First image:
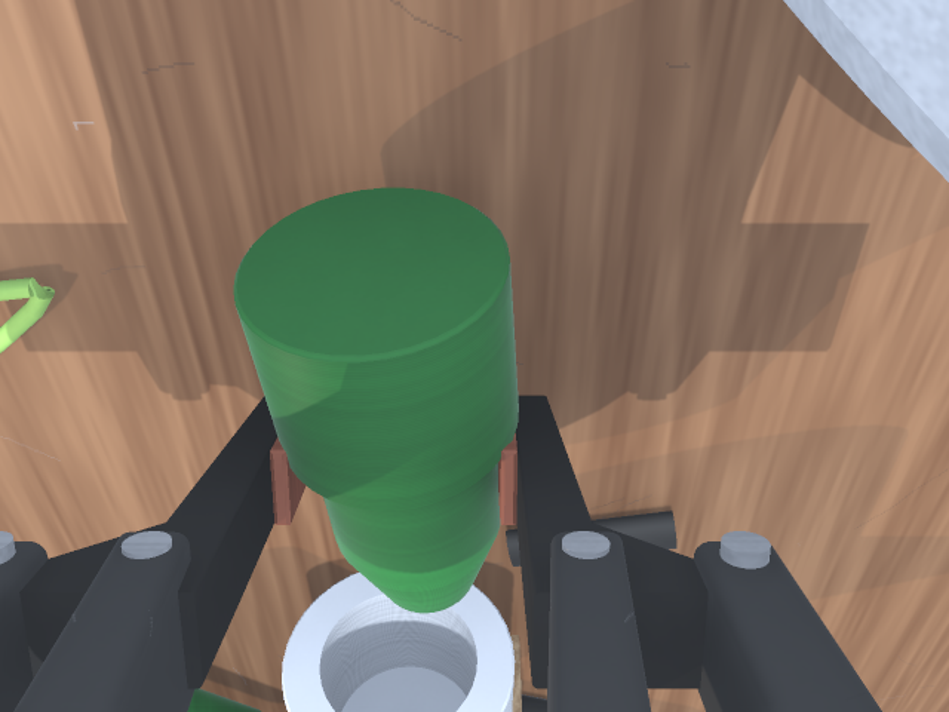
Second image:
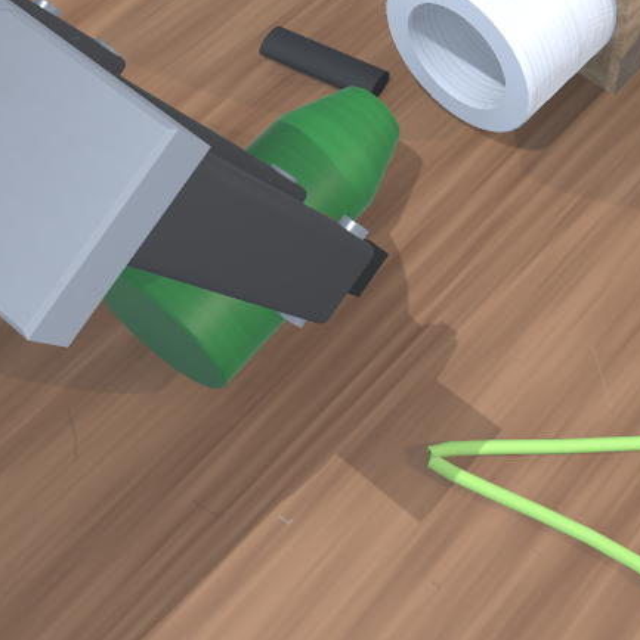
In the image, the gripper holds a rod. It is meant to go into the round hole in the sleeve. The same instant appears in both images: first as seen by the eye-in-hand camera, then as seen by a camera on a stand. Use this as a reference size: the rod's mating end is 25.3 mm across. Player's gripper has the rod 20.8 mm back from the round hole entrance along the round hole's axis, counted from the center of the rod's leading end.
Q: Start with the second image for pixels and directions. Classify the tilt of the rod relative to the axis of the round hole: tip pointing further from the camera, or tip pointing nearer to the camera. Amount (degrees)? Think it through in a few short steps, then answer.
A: If it were straight, the rod would be seen about 65° from end-on
It's seen about 62° from end-on
Its back end leans 65 - 62 = 3° nearer to the camera, so its tip points further from the camera
So: further, 3°
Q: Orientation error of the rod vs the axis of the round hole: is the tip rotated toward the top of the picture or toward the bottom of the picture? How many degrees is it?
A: up, 4°
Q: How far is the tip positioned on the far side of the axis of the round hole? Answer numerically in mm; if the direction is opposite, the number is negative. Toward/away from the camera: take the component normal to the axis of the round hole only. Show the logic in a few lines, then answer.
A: The second image: tip at [370, 115], round hole at [455, 57]
The first image: tip at [428, 571], round hole at [398, 660]
Let g be the gap along the axis, d the offset away from the second image's camera, and s the offset downward in the second image
s ≈ -2.7 mm
In the second image it looks 21.2 mm out along the axis: 0.86 g + 0.51 d = 21.2
In the first image it looks 6.3 mm across the axis (right is positive): 0.65 d - 0.76 s = 6.3
Solving: g = 20.8 mm, d = 6.5 mm
So: 6.5
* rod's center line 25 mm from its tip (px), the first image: [410, 471]
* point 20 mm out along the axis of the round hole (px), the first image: [391, 596]
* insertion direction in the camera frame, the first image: [0.00, 0.73, 0.69]
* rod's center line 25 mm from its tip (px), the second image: [292, 194]
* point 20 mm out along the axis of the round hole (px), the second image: [392, 113]
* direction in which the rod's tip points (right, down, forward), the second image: [0.56, -0.68, 0.48]
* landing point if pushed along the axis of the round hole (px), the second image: [436, 58]
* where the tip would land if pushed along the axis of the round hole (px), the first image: [432, 638]
